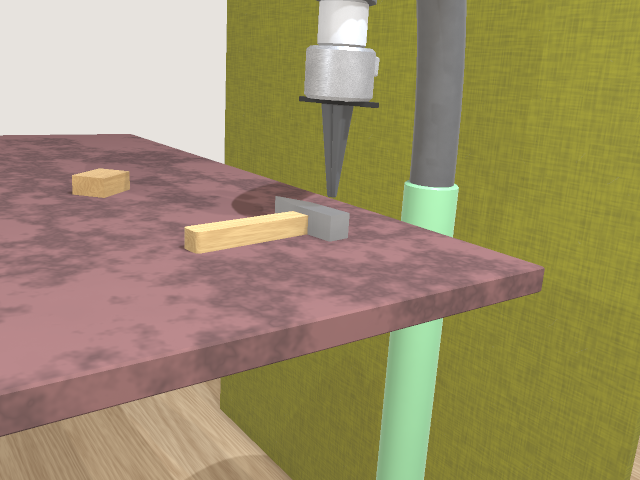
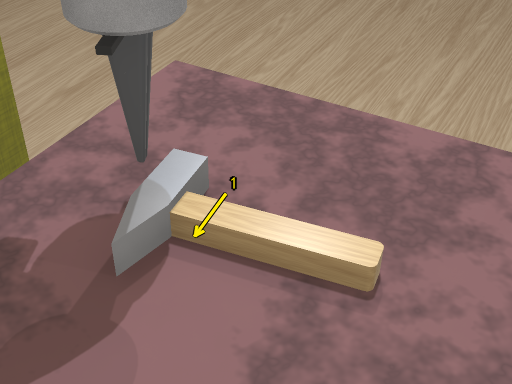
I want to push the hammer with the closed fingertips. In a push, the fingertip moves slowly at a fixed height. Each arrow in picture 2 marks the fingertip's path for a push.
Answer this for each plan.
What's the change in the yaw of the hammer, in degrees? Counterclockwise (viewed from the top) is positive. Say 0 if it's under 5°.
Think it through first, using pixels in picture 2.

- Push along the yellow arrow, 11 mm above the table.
Center of mass: (171, 204)
Path: (225, 194) to (195, 235)
Looking along the push, its line passes 30 mm left of the center of mass.
Pushing on the left turns it clockwise.
Answer: -38
